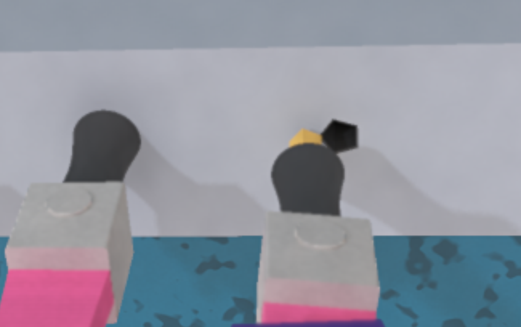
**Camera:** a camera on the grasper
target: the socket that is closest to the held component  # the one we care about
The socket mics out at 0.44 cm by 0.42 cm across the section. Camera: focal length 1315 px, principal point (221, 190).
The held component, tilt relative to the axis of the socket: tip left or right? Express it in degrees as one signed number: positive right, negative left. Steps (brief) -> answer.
Tip at (306, 142)
30 mm back along its center line: (314, 283)
If it were straight, that would be at (295, 300)
The difference has a component of 18.4 px right
At about 10.11 px/mm, that's 18.4 / 10.11 = 1.8 mm
Its back end leans asin(1.8 / 30) = 3° that way, so its tip points left
Answer: -3
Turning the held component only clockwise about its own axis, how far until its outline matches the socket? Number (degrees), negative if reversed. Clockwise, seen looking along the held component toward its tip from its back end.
-8
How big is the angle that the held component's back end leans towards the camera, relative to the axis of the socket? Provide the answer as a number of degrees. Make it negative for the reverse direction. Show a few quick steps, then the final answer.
If it were straight, the held component would be seen about 32° from end-on
It's seen about 28° from end-on
Its back end leans 32 - 28 = 4° towards the camera, so its tip points away from the camera
Answer: 4
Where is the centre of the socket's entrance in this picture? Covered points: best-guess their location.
(339, 136)
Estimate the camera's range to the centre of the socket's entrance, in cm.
15.8 cm
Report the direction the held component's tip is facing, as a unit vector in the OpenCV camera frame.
[0.03, -0.50, 0.87]
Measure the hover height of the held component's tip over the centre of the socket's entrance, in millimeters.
1.6 mm
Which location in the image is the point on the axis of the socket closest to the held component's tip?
(339, 143)
